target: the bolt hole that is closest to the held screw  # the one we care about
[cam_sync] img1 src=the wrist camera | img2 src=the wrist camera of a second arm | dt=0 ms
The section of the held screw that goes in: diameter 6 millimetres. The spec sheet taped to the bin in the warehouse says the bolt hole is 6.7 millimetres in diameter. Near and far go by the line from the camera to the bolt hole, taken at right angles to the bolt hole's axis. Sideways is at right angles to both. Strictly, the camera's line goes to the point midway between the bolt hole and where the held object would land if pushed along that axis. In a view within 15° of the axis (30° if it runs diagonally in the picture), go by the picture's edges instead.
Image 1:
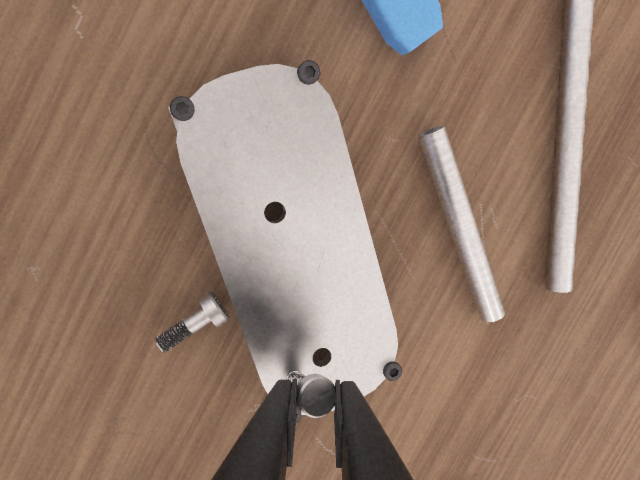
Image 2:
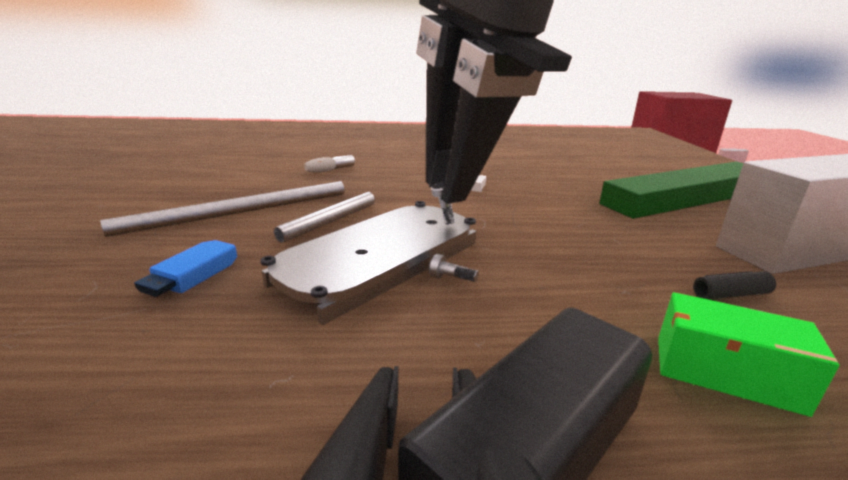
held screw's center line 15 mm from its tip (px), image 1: (310, 391)
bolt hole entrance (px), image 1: (322, 357)
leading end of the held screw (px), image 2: (449, 222)

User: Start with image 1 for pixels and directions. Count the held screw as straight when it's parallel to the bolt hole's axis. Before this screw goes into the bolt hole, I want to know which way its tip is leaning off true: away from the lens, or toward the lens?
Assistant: Away from the lens

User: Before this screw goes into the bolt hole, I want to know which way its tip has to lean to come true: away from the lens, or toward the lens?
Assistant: Toward the lens
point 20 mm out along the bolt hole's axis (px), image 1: (340, 386)

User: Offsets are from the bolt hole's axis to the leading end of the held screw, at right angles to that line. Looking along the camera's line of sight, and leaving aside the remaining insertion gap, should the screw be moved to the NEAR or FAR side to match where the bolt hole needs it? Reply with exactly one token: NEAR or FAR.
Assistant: NEAR

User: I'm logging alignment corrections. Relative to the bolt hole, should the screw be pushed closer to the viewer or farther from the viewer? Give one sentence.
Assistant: It should be pushed closer to the viewer.
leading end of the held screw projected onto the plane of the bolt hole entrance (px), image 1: (293, 376)
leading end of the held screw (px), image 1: (294, 379)
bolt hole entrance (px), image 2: (431, 222)
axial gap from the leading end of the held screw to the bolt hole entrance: 2.2 mm
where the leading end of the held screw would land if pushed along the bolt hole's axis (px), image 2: (449, 226)

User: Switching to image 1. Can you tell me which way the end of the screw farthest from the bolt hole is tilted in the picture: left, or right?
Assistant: Right

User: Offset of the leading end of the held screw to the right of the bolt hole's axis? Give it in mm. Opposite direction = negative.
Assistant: -11.1
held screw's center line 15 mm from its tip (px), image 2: (444, 197)
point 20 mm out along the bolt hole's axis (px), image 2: (432, 187)
